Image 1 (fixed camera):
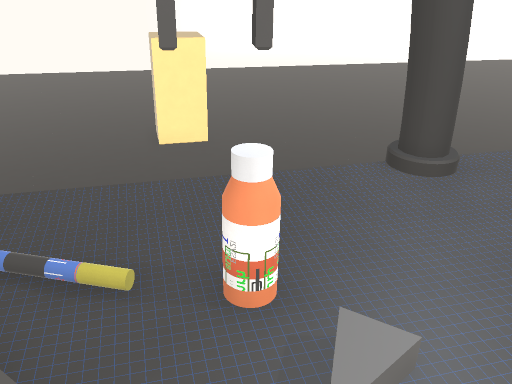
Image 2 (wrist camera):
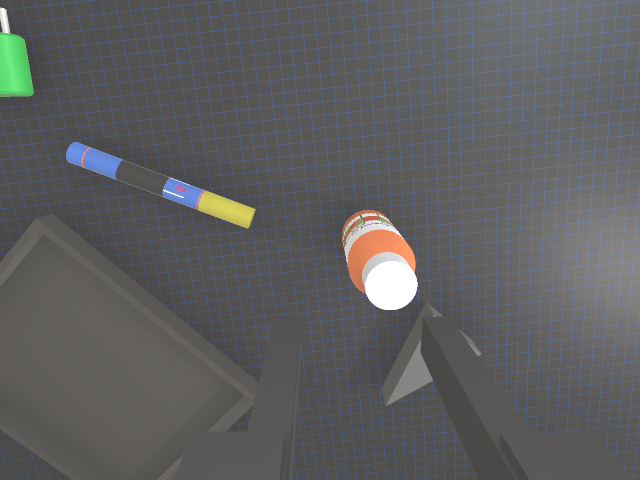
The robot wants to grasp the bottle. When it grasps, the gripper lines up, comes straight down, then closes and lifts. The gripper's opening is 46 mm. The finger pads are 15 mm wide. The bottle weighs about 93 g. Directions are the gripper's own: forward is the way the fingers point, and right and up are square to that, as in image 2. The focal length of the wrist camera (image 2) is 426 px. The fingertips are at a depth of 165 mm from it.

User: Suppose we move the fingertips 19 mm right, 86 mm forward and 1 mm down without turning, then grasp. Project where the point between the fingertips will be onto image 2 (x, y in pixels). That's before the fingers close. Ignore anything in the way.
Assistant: (379, 266)

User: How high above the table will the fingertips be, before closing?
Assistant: 93 mm

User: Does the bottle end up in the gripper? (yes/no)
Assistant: yes
